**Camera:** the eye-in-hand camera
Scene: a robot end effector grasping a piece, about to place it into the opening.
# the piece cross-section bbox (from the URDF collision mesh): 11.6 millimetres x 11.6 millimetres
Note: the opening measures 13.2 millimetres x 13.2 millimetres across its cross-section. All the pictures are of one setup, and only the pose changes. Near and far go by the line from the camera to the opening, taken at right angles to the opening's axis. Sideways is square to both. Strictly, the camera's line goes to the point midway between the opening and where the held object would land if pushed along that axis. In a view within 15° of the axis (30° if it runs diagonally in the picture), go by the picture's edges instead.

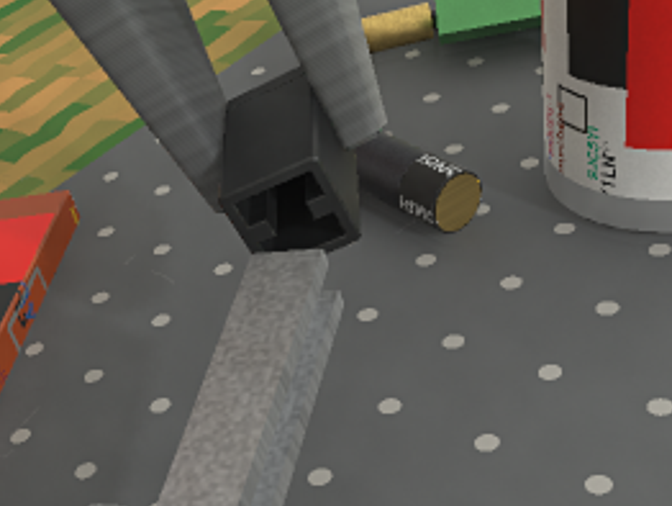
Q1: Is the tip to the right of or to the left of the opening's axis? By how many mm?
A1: right, 1.4 mm
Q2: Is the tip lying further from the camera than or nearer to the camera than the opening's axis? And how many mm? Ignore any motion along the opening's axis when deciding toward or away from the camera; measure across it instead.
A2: further, 2.5 mm

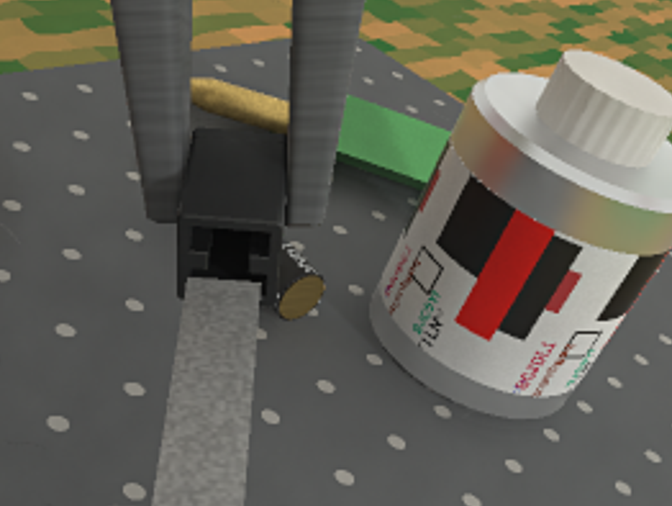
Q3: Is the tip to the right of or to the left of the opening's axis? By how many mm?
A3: 0.0 mm
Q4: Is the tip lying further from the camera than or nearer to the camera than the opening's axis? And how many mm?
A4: 0.0 mm

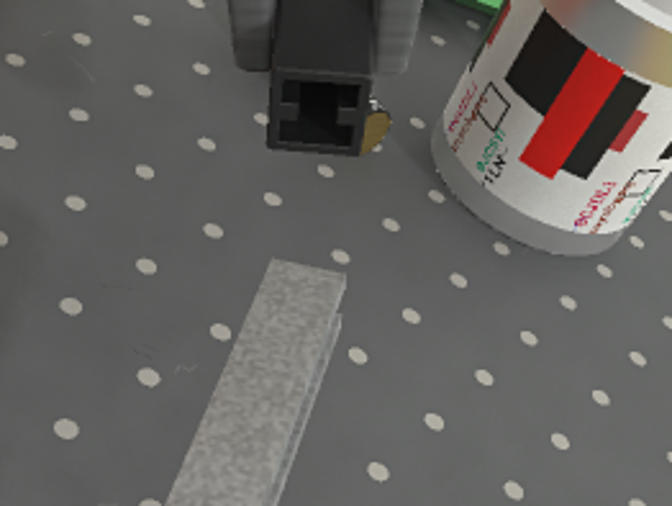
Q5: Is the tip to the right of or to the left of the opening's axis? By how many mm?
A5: left, 0.2 mm
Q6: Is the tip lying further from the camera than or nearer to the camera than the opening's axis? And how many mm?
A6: nearer, 0.1 mm

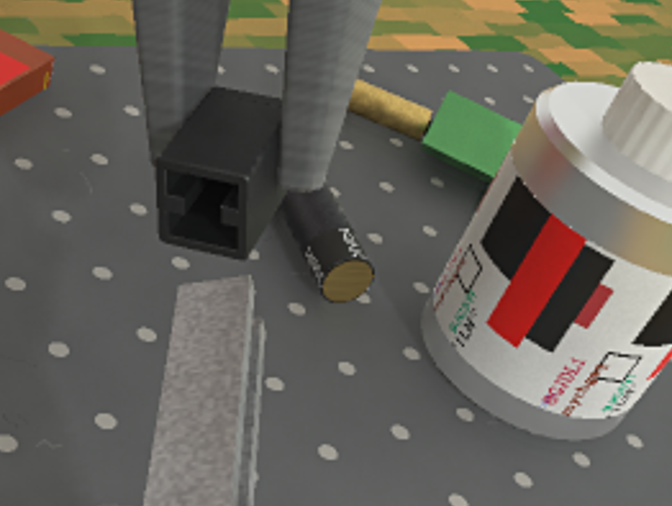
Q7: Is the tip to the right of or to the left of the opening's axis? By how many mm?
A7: right, 11.6 mm
